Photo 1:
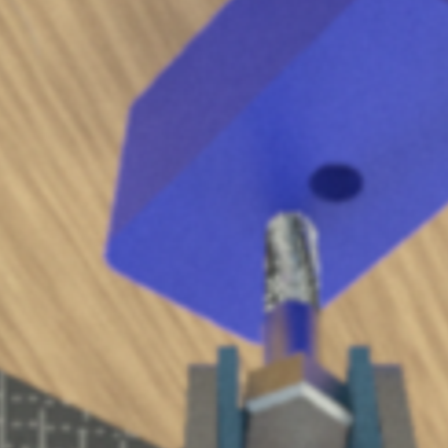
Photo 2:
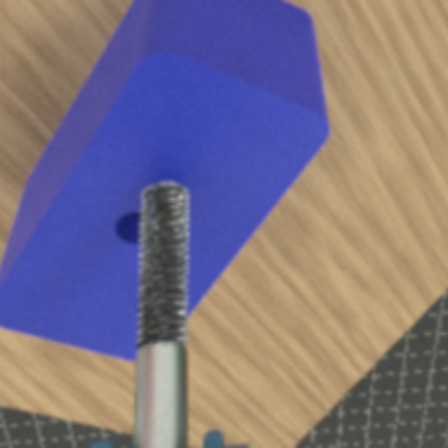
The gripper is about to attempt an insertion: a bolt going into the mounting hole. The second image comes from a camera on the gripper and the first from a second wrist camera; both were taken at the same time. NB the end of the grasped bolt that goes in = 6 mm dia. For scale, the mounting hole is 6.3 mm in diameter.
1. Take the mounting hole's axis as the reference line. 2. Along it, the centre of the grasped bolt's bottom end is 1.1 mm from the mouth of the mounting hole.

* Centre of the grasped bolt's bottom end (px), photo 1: [290, 235]
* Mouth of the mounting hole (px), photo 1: [336, 183]
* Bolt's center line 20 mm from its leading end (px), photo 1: [292, 330]
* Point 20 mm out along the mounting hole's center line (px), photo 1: [341, 334]
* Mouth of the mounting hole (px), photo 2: [138, 228]
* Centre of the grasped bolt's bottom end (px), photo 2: [165, 190]
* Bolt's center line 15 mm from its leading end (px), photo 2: [163, 311]
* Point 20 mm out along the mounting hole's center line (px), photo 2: [119, 366]
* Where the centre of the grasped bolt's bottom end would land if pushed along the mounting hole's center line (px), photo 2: [165, 184]
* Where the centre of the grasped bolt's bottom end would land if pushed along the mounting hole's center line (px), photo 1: [290, 227]

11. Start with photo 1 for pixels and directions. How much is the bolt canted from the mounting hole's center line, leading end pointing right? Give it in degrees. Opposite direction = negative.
-1.4

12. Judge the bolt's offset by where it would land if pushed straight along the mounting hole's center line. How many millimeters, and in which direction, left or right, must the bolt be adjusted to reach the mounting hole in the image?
5 mm, right

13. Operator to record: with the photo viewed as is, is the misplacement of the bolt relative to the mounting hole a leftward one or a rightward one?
Leftward

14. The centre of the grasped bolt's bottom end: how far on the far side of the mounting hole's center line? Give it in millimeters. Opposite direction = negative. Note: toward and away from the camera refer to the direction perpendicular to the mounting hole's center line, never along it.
7

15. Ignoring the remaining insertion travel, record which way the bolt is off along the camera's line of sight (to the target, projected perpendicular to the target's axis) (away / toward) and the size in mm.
Away, 7 mm

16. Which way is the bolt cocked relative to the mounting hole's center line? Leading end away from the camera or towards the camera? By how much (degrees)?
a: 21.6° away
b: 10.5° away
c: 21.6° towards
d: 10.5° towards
a

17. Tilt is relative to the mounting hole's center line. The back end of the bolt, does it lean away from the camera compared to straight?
No

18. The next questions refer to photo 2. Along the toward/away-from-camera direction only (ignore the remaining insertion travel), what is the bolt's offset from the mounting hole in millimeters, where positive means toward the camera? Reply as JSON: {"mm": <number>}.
{"mm": 8}
